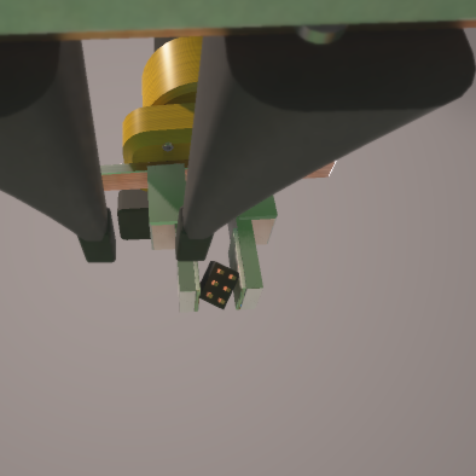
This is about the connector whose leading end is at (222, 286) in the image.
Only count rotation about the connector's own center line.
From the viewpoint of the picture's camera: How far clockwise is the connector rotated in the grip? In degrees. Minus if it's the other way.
29

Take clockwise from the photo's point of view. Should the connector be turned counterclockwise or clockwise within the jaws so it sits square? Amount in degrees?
Counterclockwise, 29 degrees

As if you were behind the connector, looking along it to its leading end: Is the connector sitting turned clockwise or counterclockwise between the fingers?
Counterclockwise

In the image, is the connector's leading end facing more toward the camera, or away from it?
Toward

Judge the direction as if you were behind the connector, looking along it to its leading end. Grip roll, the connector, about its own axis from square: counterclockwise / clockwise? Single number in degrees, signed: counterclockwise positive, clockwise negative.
29
